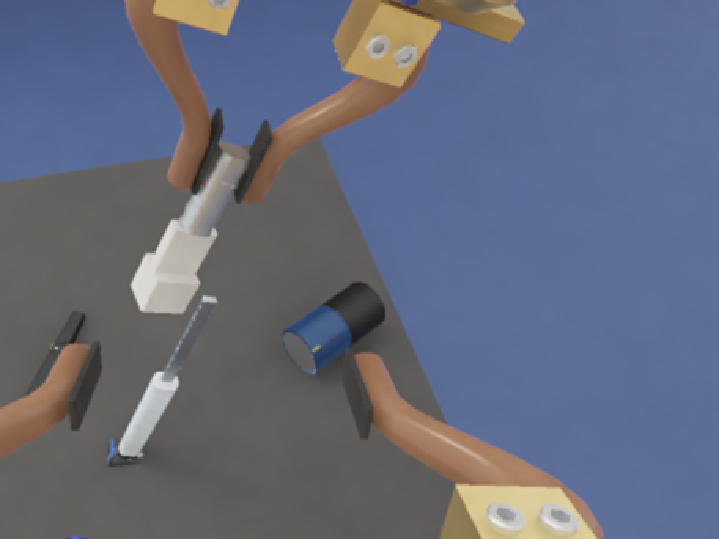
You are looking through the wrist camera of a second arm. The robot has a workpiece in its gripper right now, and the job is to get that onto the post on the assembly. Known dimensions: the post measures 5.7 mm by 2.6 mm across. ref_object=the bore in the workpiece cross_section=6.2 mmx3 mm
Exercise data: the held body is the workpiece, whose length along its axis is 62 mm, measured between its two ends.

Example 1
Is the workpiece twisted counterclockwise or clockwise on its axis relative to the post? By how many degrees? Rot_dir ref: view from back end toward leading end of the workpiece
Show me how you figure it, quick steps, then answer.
Across its leading end, its midline runs from (135, 297) to (177, 300)
Matched to the post, that would run from (134, 294) to (178, 304)
So it's rolled about 13° counterclockwise
=> Counterclockwise, 13 deg
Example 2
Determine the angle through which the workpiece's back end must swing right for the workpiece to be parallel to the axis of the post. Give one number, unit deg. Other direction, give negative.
-3
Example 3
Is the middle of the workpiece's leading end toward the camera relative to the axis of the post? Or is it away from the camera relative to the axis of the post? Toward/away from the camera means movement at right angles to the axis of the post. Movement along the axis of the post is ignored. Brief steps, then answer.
Leading end at (157, 299), post at (210, 298)
Gap along the axis ≈ 6.5 mm
Pushed straight on, it lands at (152, 309)
Its miss has a component of 35.2 px toward the camera
Scale that way ≈ 2.0 px/mm
Offset = 35.2 / 2.0 = 17.6 mm
=> Toward
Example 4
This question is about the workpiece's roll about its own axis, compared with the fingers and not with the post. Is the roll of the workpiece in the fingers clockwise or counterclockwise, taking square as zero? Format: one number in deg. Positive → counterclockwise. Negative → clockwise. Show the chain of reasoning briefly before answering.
Across its leading end, its midline runs from (135, 297) to (177, 300)
Square in the fingers, that would run from (134, 294) to (178, 304)
So it's rolled about 14° counterclockwise
=> 14
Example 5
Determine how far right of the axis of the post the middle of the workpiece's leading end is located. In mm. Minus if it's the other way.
-17.8
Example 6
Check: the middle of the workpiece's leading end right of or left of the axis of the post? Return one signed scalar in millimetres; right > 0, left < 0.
-17.8
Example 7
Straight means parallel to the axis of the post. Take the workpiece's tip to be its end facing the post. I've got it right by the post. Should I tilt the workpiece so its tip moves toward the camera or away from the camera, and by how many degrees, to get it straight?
Tip away from the camera, 12°
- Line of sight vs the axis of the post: 42 deg
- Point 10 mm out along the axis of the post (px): (219, 282)
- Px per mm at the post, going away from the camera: 1.9
